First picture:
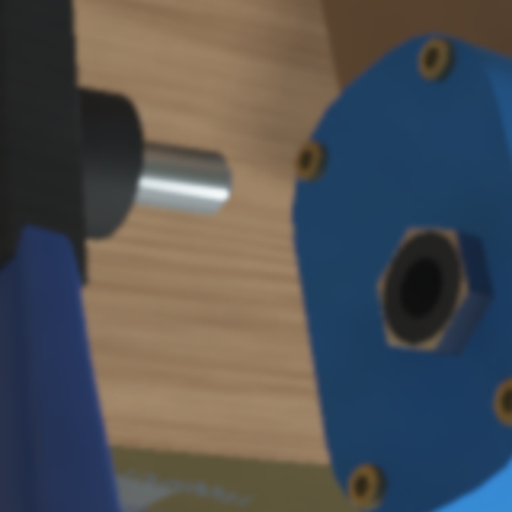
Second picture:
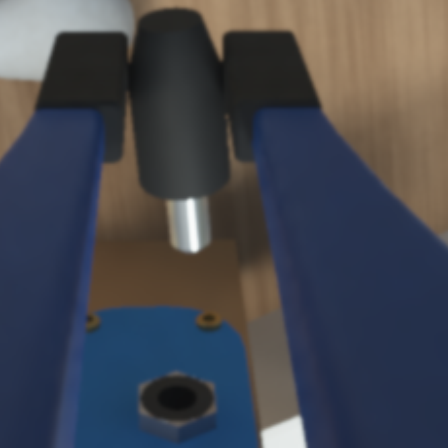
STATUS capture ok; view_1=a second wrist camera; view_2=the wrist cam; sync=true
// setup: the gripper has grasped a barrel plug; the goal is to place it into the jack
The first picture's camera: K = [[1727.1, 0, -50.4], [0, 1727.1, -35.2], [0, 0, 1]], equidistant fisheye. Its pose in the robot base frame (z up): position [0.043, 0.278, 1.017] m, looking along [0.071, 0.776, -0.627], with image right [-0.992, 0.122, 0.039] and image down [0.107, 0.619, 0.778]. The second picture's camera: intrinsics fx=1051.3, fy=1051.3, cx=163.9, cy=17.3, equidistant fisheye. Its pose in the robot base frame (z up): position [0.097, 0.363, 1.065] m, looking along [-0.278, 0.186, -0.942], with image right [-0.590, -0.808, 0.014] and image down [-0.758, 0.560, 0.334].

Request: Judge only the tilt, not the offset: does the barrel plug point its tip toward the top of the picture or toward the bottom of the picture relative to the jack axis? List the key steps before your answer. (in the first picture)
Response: Tip at (219, 184)
10 mm back along its center line: (117, 168)
If it were straight, that would be at (121, 158)
The difference has a component of 11.1 px toward the bottom of the picture
At about 12.23 px/mm, that's 11.1 / 12.23 = 0.9 mm
Its back end leans asin(0.9 / 10) = 5° that way, so its tip points toward the top of the picture
=> Up
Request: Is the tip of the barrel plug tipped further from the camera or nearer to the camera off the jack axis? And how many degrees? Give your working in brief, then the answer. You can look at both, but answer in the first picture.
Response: Tip at (219, 184)
10 mm back along its center line: (117, 168)
If it were straight, that would be at (121, 158)
The difference has a component of 2.5 px further from the camera
At about 6.24 px/mm, that's 2.5 / 6.24 = 0.4 mm
Its back end leans asin(0.4 / 10) = 2° that way, so its tip points nearer to the camera
=> Nearer, 2 deg
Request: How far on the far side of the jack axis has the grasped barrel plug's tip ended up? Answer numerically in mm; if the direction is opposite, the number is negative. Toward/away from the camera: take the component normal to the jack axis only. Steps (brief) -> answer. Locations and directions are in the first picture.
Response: The first picture: tip at (219, 184), jack at (421, 287)
The second picture: tip at (191, 244), jack at (177, 398)
Let g be the gap along the axis, d the offset away from the first picture's camera, and s the offset downward in the first picture
s ≈ -4.5 mm
In the first picture it looks 18.7 mm out along the axis: 0.75 g + 0.66 d + 0.01 s = 18.7
In the second picture it looks 1.9 mm across the axis (right is positive): -0.81 d - 0.58 s = 1.9
Solving: g = 24.2 mm, d = 0.9 mm
=> 0.9
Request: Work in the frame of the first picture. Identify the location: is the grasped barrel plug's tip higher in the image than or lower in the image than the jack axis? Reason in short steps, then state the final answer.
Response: Tip at (219, 184), jack at (421, 287)
Gap along the axis ≈ 24.2 mm
Pushed straight in, it lands at (427, 239)
Its miss has a component of 48.8 px toward the top of the picture
Scale that way ≈ 10.89 px/mm
Offset = 48.8 / 10.89 = 4.5 mm
=> Higher
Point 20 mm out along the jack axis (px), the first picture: (251, 246)
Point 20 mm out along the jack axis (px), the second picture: (177, 286)
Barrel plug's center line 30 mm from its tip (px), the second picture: (172, 44)
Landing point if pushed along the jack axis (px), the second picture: (189, 380)
